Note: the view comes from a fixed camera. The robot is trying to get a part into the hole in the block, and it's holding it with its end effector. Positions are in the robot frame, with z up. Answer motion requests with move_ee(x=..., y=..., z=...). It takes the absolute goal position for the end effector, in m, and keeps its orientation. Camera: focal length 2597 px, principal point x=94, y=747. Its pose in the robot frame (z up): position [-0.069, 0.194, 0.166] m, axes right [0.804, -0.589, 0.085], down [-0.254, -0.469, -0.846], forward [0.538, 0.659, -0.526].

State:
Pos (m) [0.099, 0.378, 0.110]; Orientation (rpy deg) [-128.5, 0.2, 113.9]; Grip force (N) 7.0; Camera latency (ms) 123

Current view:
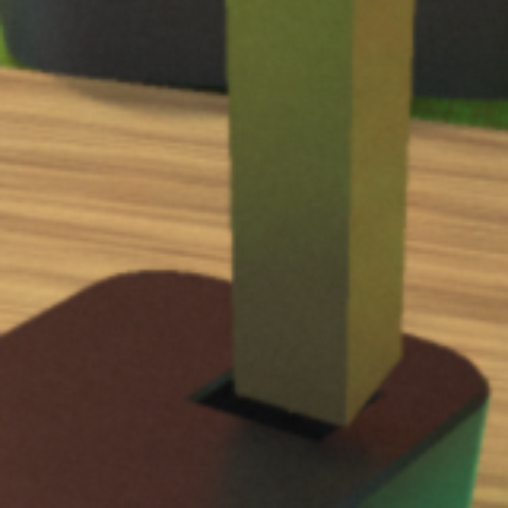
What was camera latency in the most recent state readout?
123 ms
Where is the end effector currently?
[0.099, 0.378, 0.110]
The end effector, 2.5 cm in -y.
move_ee(x=0.099, y=0.353, z=0.110)
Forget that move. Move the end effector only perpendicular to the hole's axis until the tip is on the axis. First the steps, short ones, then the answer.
Now at [0.099, 0.378, 0.110]
Move by [-0.001, 0.004, 0.000]
x: 0.099 - 0.001 = 0.098
y: 0.378 + 0.004 = 0.382
z: 0.110 + 0.000 = 0.110
=> move_ee(x=0.098, y=0.382, z=0.110)
